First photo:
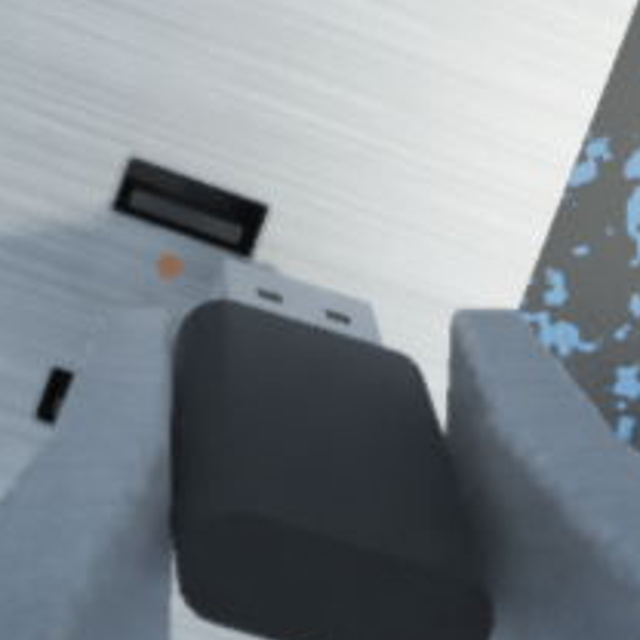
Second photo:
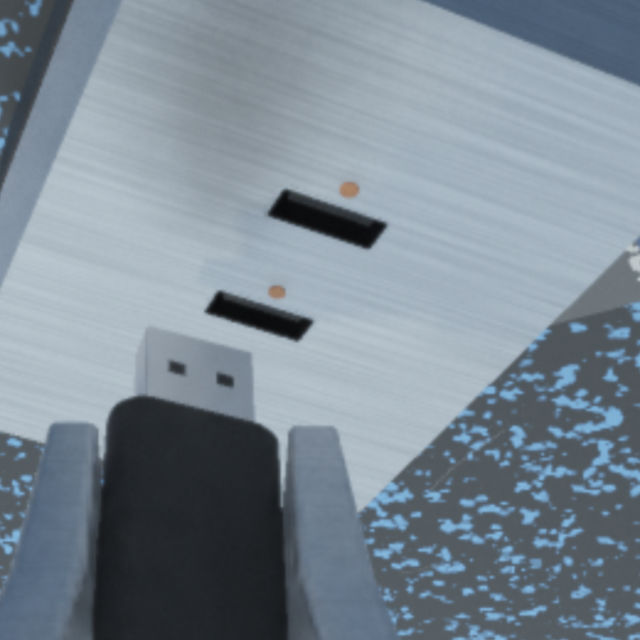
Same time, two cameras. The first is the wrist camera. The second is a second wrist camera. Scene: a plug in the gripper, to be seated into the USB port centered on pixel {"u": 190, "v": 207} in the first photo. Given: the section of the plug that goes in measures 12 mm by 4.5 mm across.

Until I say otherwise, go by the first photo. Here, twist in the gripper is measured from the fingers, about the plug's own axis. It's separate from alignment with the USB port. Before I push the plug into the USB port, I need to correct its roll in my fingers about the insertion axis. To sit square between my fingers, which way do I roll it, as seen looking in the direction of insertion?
Counterclockwise

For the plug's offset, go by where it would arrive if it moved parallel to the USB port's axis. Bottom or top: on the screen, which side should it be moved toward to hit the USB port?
top

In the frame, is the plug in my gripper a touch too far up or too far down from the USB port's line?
down

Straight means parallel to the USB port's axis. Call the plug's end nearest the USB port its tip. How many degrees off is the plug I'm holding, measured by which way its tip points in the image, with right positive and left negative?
4.5°

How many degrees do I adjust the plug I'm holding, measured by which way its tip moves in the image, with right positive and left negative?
-4.5°

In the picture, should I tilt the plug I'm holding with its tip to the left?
Yes

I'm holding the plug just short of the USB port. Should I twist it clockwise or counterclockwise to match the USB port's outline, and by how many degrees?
Clockwise, 2.5 degrees.

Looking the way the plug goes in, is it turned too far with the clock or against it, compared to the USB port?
Against it

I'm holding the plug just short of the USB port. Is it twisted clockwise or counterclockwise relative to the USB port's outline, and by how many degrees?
Counterclockwise, 2.5 degrees.

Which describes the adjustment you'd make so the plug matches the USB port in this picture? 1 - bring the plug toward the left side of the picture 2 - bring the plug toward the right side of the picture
1

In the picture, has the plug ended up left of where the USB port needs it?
No

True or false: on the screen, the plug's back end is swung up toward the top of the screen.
False
